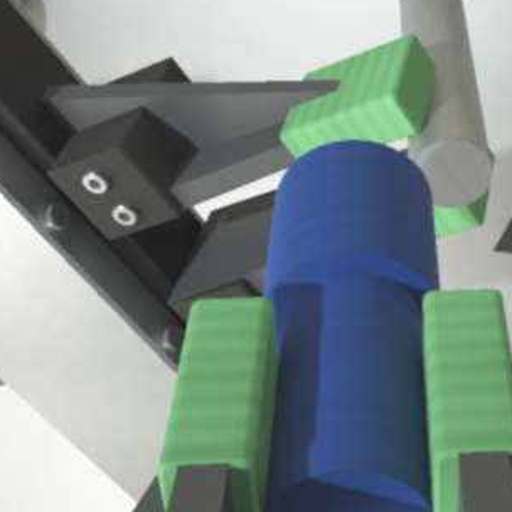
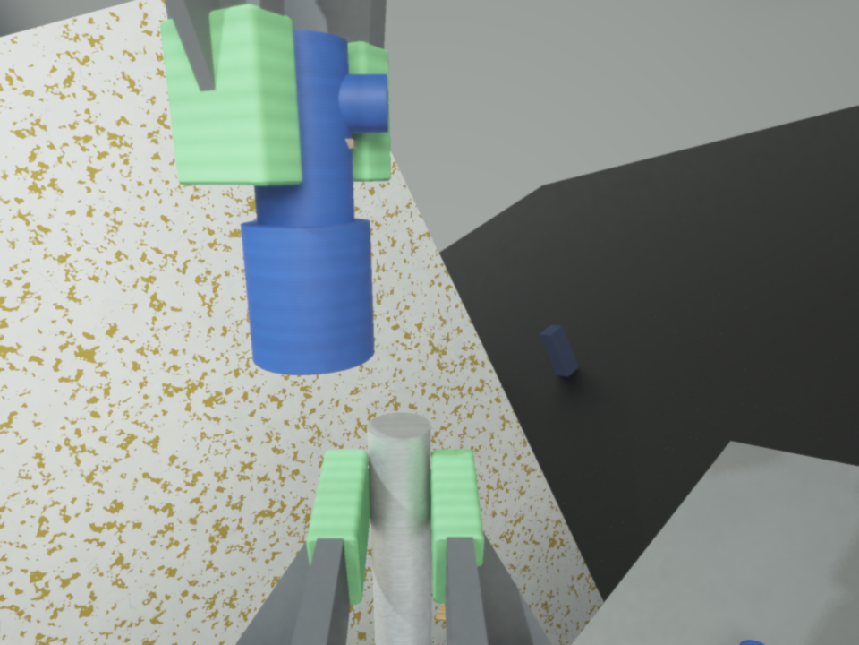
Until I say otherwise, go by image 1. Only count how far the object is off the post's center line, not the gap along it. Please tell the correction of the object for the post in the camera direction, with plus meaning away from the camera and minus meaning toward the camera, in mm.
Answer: +8.8 mm

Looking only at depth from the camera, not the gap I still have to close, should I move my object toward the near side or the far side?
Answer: Toward the far side.

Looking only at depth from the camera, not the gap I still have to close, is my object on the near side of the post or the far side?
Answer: It's on the near side.

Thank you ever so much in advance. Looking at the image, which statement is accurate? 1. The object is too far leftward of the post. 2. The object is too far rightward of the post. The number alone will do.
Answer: 1

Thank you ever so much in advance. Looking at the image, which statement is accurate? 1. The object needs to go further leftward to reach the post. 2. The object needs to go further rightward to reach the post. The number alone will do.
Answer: 2
